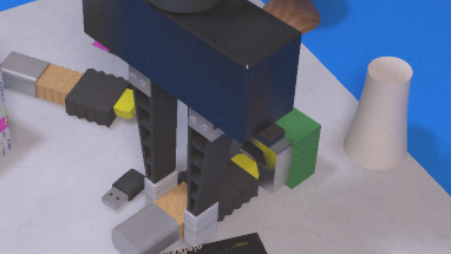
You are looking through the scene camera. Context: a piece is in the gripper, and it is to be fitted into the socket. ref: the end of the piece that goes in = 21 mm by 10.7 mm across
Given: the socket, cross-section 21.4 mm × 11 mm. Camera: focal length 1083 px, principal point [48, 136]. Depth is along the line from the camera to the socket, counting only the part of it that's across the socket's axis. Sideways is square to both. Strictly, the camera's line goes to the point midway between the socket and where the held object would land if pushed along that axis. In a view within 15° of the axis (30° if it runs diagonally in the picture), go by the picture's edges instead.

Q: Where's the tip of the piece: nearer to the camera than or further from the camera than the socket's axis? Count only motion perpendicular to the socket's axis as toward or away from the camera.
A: Further
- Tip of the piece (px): [249, 162]
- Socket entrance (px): [253, 152]
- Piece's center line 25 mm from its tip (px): [220, 182]
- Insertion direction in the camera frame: [0.78, -0.47, 0.41]
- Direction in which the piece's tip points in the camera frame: [0.78, -0.47, 0.41]
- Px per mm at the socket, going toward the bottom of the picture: 1.6
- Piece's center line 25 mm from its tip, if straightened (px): [220, 182]
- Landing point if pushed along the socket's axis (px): [255, 158]
